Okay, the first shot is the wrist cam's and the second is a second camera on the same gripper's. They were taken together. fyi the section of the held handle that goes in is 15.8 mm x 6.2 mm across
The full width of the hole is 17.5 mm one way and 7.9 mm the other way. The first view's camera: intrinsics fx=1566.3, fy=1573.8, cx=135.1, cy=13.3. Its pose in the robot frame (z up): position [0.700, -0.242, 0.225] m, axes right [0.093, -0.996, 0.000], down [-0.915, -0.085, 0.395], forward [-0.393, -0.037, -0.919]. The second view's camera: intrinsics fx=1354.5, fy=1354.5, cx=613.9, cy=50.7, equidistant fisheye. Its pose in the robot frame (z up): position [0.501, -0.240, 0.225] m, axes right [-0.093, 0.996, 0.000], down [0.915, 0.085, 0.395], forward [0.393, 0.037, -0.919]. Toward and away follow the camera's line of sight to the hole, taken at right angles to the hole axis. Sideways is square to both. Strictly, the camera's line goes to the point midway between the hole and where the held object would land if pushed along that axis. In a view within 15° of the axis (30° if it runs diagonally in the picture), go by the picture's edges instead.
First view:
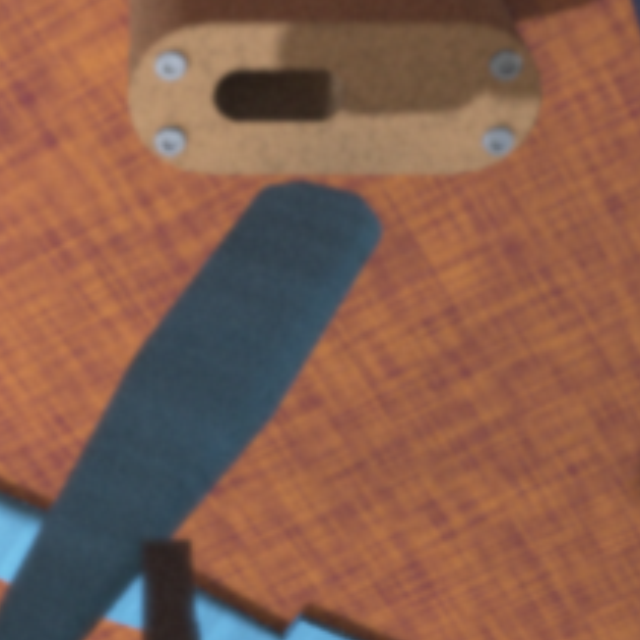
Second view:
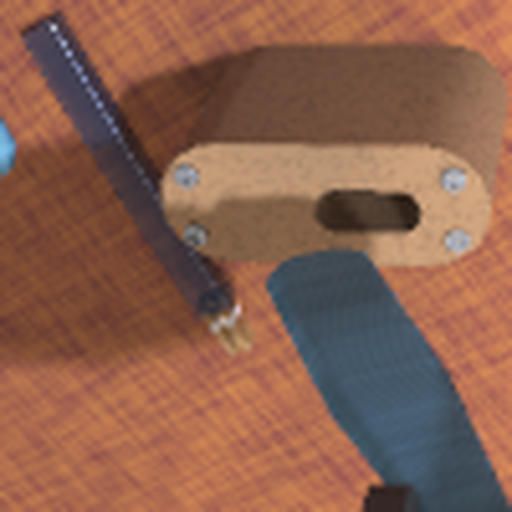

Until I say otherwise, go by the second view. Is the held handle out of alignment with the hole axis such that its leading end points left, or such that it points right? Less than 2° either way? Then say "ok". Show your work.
Leading end at (312, 264)
50 mm back along its center line: (426, 451)
If it were straight, that would be at (232, 493)
The difference has a component of 171.0 px right
At about 8.75 px/mm, that's 171.0 / 8.75 = 19.5 mm
Its tail end leans asin(19.5 / 50) = 23° that way, so its leading end points left
So: Left

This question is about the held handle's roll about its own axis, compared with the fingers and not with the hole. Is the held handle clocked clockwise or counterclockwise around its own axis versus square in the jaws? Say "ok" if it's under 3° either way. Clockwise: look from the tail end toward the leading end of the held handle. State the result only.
ok

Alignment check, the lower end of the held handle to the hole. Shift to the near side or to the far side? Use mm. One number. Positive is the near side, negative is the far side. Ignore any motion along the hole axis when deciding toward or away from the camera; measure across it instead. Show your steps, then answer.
The second view: leading end at (312, 264), hole at (367, 212)
The first view: leading end at (329, 199), hole at (278, 96)
Let g be the gap along the axis, d the offset away from the second view's camera, and s the offset to the right in the second view
s ≈ -5.3 mm
In the second view it looks 9.7 mm out along the axis: 0.53 g + 0.85 d + 0.02 s = 9.7
In the first view it looks 13.1 mm out along the axis: 0.45 g - 0.75 d - 0.49 s = 13.1
Solving: g = 20.9 mm, d = -1.5 mm
So: -1.5

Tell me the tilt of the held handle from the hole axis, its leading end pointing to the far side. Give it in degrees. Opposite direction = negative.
14

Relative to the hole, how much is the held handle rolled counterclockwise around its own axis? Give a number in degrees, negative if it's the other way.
0
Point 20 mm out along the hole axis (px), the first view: (293, 170)
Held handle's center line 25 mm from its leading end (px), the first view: (248, 317)
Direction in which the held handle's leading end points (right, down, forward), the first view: [0.44, -0.41, 0.80]
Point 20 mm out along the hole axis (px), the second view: (345, 280)
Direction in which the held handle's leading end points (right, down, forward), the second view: [-0.44, -0.30, 0.85]
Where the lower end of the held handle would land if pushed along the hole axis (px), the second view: (338, 193)
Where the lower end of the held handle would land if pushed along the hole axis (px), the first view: (311, 118)
